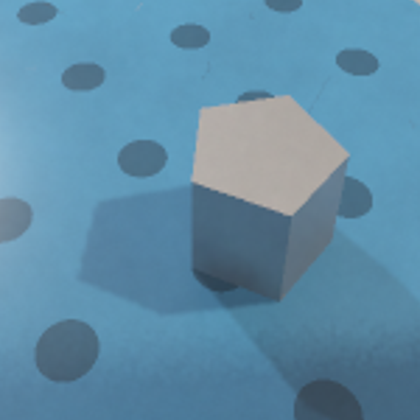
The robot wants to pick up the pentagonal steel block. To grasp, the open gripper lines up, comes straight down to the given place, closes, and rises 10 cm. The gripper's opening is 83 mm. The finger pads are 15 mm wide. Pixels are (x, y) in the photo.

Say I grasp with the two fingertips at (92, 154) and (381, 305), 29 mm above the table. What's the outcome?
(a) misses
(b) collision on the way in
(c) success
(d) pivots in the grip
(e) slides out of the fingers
c
